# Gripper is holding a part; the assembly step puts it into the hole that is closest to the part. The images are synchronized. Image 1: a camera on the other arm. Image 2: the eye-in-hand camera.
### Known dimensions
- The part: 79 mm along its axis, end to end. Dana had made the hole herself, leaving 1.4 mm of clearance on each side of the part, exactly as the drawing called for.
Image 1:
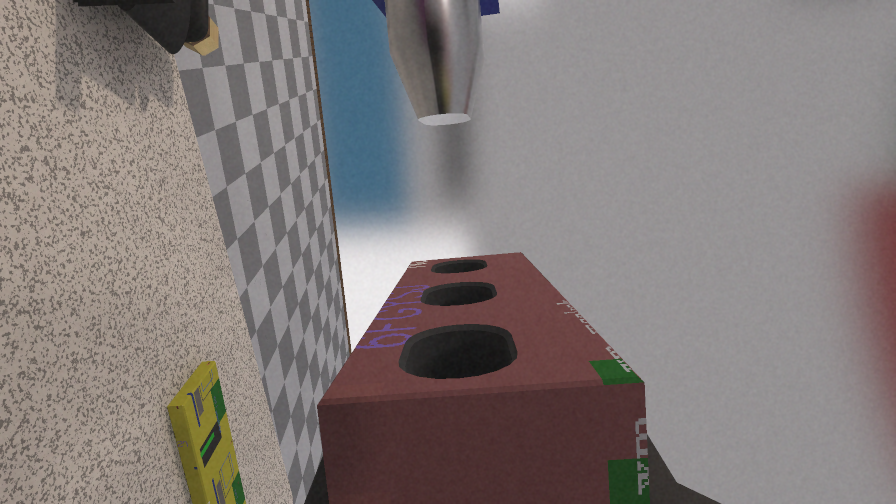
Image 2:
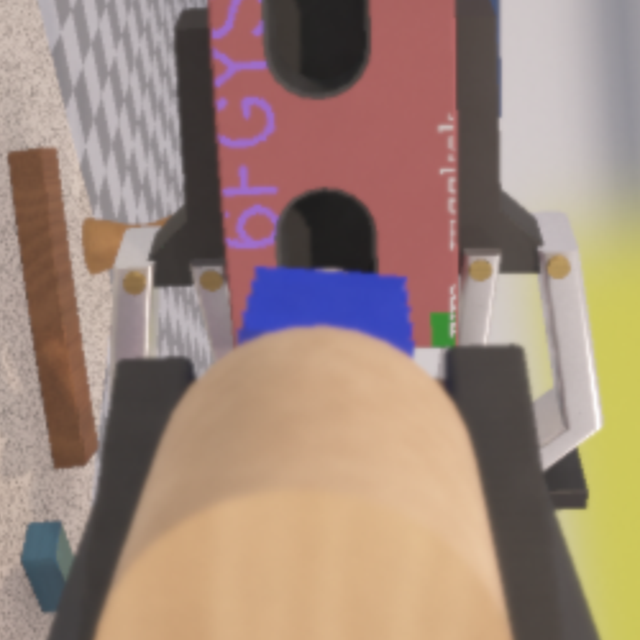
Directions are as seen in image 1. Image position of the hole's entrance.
(457, 347)

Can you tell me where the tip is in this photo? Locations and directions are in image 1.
(445, 119)

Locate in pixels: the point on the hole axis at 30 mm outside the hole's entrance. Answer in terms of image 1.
(439, 143)

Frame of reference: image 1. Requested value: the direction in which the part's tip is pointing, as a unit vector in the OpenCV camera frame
[0.09, 0.99, 0.12]

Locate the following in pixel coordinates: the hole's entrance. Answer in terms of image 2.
(327, 260)

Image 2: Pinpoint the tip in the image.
(327, 319)

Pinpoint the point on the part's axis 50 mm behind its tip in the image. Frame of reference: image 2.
(314, 508)

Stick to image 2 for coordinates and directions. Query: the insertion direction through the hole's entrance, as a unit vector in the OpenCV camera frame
[-0.03, -0.42, 0.91]

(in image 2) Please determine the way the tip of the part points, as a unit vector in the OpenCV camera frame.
[-0.03, -0.42, 0.91]

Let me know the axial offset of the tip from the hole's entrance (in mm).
33.5 mm

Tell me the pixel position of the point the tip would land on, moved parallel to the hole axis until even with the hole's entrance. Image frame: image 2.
(332, 248)

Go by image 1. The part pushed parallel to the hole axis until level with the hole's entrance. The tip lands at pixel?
(464, 342)

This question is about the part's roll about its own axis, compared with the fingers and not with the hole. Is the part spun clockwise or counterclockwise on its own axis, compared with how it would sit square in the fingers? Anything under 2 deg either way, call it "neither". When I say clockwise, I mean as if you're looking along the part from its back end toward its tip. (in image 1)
Clockwise

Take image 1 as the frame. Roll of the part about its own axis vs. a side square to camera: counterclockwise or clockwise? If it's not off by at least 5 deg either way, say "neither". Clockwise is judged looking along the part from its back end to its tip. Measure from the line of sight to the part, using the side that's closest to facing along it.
Clockwise

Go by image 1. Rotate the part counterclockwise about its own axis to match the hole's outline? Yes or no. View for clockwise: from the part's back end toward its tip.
Yes

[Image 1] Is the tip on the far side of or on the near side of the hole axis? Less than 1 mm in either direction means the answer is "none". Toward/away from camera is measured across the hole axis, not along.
Far side

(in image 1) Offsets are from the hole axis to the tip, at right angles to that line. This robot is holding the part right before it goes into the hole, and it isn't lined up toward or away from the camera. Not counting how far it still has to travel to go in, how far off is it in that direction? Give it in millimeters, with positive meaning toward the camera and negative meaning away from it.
-2.1 mm

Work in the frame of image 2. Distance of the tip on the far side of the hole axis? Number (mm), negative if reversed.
-2.2

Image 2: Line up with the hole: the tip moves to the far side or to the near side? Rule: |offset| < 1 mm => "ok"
Far side
